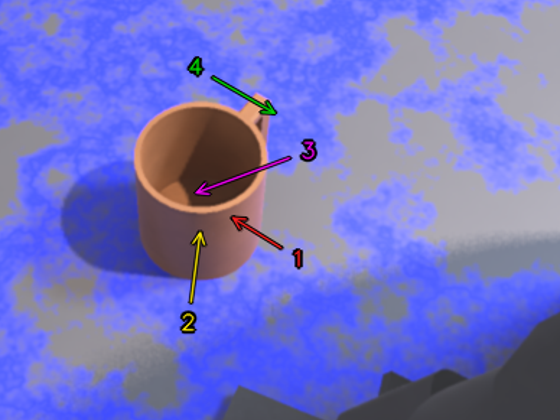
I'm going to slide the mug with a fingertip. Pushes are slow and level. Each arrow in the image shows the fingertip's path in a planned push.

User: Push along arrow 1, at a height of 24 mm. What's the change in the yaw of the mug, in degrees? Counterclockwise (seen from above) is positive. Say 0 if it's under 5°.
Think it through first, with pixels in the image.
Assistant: The push goes from [281, 247] to [233, 218].
In the image, it goes mostly left.
The center of mass is at [206, 191]. Projected to the push's height, it's at [205, 201].
The push's line passes through the center of mass.
Pushing left, through the center of mass, slides it with almost no turn.
Answer: 0
